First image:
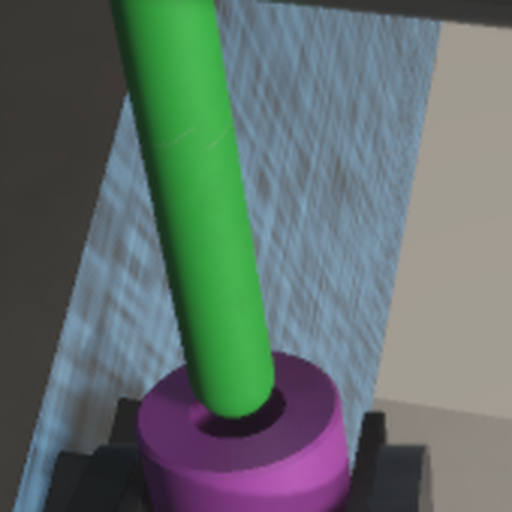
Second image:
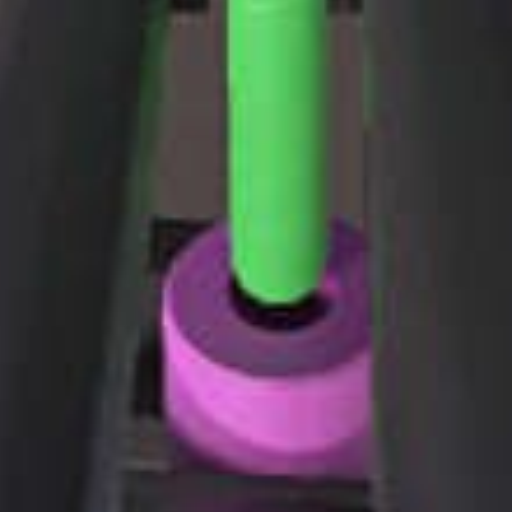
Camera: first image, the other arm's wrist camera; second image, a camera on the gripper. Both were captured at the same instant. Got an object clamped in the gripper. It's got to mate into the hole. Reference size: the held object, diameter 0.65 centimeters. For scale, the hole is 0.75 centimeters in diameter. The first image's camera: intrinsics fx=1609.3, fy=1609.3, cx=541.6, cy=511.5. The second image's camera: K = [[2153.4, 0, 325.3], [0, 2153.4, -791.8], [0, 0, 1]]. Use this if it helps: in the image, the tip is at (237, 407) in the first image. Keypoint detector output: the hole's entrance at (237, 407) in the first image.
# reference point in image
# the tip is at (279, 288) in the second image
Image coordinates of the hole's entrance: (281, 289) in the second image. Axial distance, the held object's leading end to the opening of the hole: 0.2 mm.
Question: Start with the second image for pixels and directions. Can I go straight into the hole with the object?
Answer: Yes. It's lined up and straight, so slide it straight in.
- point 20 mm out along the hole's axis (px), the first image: (195, 182)
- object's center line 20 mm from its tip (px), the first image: (195, 181)
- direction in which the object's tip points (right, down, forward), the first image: [0.02, 0.74, 0.68]
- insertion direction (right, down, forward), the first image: [0.02, 0.74, 0.68]
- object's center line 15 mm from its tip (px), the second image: (278, 101)
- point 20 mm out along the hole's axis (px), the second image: (280, 37)
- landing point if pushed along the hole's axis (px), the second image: (279, 290)
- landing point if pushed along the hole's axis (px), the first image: (237, 408)
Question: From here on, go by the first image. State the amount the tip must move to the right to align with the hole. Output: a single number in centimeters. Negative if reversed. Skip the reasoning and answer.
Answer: 0.0
